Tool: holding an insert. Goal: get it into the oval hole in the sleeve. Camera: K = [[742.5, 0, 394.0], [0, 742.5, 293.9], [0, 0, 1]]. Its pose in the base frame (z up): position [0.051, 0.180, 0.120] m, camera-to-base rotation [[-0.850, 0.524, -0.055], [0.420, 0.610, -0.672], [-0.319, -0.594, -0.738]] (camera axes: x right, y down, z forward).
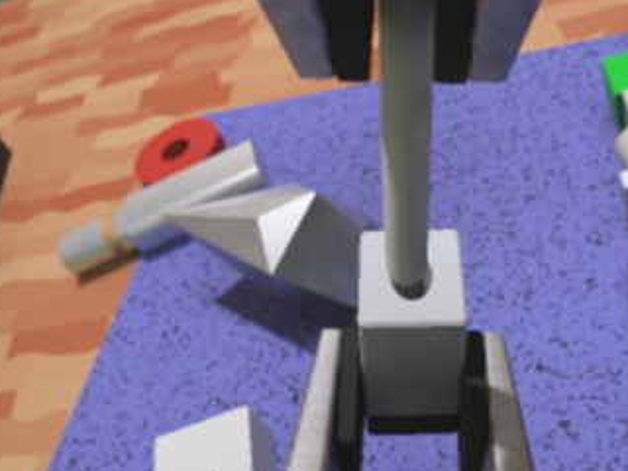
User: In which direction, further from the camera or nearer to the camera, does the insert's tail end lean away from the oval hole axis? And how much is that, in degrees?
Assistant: 0°
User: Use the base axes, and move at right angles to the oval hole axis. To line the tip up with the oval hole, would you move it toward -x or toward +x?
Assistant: -x
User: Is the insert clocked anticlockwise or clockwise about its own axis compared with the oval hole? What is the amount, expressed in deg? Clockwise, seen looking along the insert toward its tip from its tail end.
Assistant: Clockwise, 1°
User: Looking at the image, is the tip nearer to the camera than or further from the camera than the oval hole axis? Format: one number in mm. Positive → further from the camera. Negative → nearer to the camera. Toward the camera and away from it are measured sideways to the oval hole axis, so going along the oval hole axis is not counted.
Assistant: -9
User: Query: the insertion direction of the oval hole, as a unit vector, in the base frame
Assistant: [0.30, -0.08, -0.95]
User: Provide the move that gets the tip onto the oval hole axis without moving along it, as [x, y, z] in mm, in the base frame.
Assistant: [-4.5, -8.0, -0.8]
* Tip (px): [406, 260]
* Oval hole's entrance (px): [411, 273]
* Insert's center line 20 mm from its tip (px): [406, 76]
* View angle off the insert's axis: 45°
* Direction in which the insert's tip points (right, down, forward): [0.01, 0.67, 0.74]
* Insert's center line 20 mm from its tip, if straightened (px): [406, 76]
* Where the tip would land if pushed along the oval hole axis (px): [406, 334]
